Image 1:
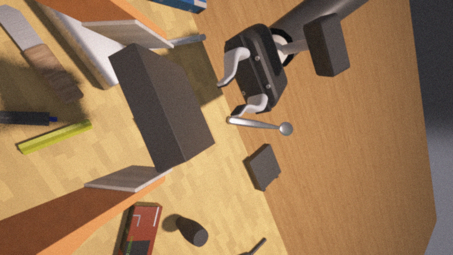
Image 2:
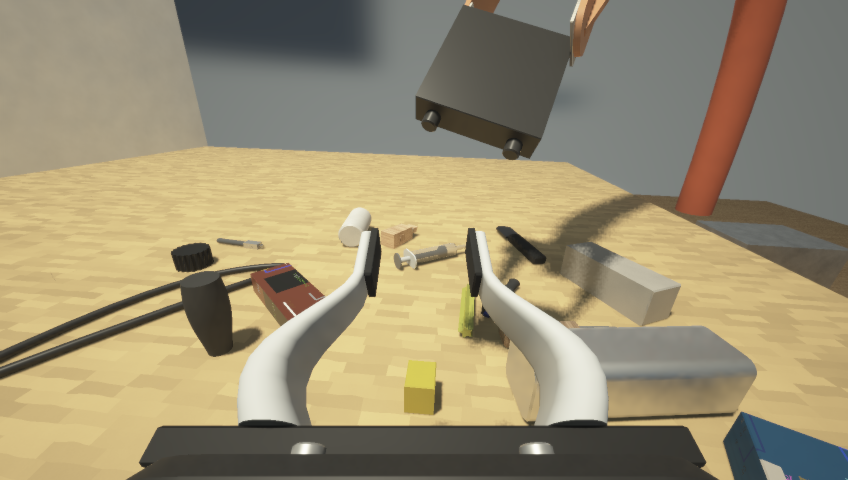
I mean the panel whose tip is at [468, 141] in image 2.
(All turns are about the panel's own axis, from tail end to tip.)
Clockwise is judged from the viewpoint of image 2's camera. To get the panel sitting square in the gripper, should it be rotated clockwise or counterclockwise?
counterclockwise
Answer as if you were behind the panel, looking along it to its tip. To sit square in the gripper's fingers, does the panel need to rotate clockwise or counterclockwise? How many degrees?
25° clockwise
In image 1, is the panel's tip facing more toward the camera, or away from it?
away
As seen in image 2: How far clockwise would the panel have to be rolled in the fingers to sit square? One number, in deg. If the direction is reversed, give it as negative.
-25
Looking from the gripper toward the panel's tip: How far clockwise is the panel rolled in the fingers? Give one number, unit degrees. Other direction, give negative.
-25
